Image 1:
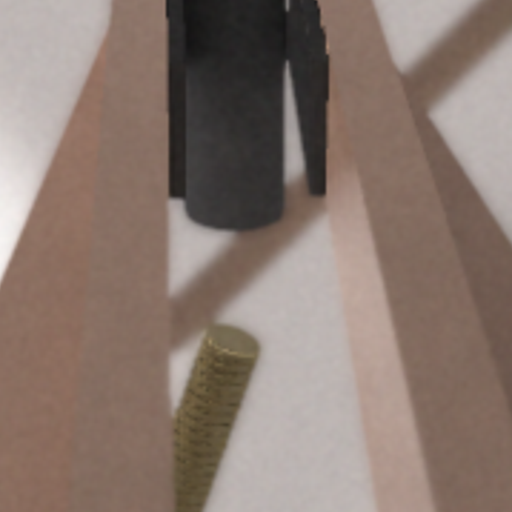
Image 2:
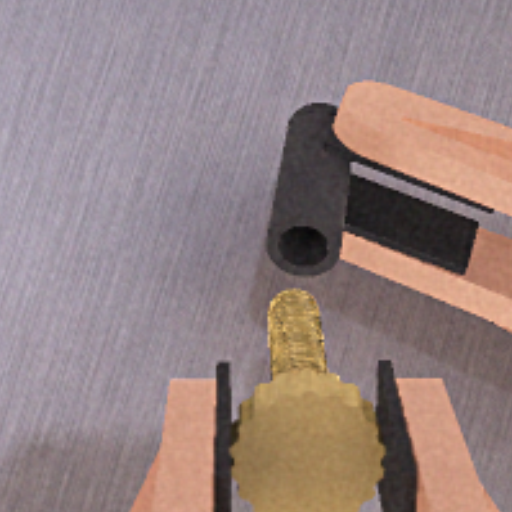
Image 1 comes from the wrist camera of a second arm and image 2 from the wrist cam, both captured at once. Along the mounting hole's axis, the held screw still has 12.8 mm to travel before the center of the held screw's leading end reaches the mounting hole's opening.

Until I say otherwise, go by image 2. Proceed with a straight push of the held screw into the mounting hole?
Not yet. Tilt the held screw's rear end 5° to the left and 18° away from the viewer, pivoting on its tip. Then slide it straight in.
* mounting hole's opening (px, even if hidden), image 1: (234, 210)
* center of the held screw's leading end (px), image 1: (233, 337)
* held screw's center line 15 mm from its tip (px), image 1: (184, 476)
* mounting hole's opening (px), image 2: (303, 246)
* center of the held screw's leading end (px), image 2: (293, 311)
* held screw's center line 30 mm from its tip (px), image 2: (304, 427)
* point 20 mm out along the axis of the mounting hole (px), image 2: (287, 352)
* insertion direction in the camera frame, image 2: [0.10, -0.64, 0.77]
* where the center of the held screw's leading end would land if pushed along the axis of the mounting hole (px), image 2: (303, 246)
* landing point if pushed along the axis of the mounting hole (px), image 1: (233, 210)
